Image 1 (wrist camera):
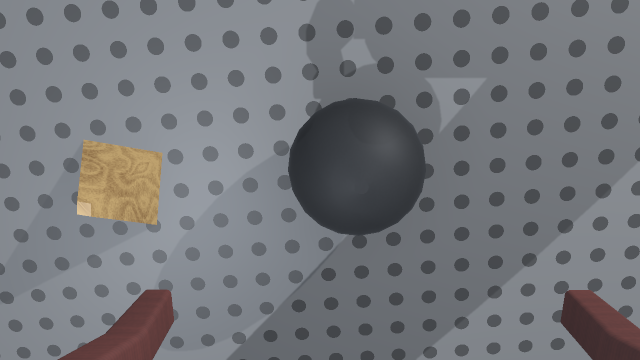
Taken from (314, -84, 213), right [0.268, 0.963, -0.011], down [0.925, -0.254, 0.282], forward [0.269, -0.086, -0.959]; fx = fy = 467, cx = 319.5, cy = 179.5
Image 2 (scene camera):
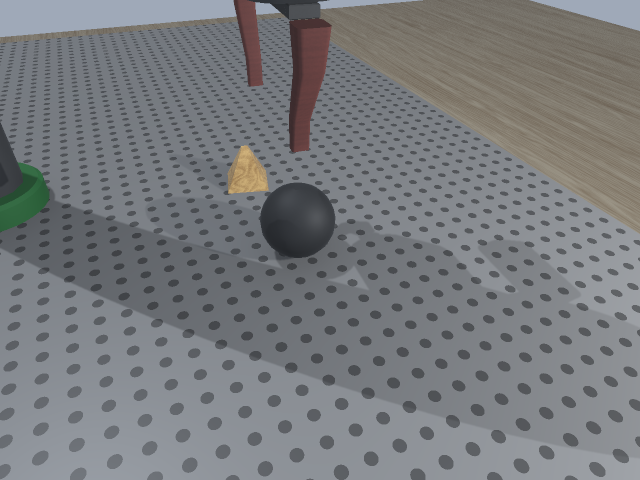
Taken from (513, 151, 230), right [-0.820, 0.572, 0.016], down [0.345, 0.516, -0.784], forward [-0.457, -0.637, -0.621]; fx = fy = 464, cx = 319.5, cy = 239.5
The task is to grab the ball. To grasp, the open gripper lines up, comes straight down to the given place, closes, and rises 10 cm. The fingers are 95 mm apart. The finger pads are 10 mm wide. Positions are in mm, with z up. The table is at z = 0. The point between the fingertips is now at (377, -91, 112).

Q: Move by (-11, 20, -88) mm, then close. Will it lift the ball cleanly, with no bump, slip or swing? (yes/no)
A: yes

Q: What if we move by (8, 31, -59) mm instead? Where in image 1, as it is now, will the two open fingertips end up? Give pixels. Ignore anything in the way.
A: (310, 217) and (572, 217)

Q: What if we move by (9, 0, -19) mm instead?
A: (205, 298) and (533, 298)
